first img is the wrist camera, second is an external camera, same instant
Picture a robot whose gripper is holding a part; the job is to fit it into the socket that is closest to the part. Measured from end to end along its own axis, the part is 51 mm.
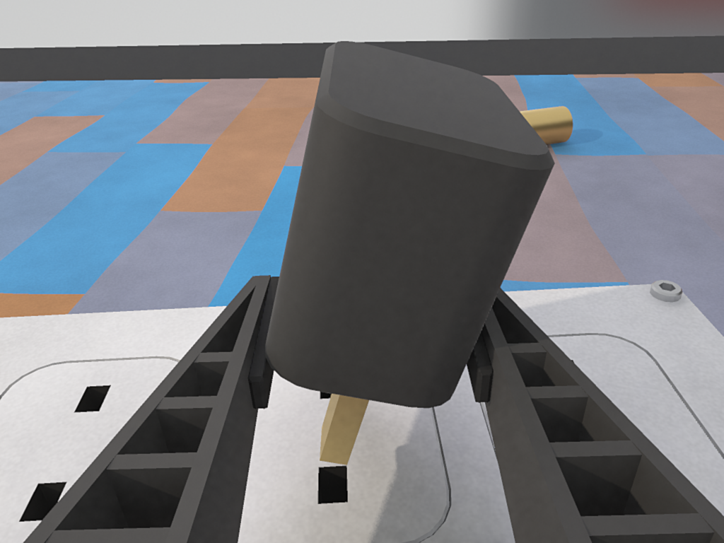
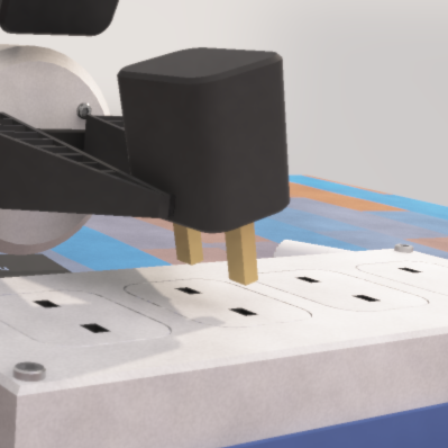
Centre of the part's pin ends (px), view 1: (335, 395)
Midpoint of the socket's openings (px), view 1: (332, 430)
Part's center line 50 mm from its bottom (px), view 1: (426, 93)
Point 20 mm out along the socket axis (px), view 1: (324, 336)
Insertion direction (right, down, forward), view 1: [0.03, 0.85, 0.53]
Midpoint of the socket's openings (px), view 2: (214, 300)
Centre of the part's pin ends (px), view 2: (216, 271)
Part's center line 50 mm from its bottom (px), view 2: (195, 64)
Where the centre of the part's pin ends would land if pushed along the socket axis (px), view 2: (212, 301)
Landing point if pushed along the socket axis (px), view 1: (338, 429)

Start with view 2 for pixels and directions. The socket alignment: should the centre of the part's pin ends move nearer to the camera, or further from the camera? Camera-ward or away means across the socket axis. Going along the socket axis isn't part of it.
Further

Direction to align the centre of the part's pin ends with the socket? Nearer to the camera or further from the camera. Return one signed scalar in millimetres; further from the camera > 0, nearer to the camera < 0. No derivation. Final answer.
0.7

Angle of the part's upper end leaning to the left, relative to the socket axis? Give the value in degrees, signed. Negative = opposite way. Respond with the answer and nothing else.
11.9

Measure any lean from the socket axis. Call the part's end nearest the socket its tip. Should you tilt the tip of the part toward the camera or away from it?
toward

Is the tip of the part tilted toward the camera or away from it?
away

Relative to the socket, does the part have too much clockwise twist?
Yes.

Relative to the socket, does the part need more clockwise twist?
No.

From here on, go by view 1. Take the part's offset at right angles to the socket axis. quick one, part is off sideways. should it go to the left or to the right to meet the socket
to the left

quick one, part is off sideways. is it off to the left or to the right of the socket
to the right
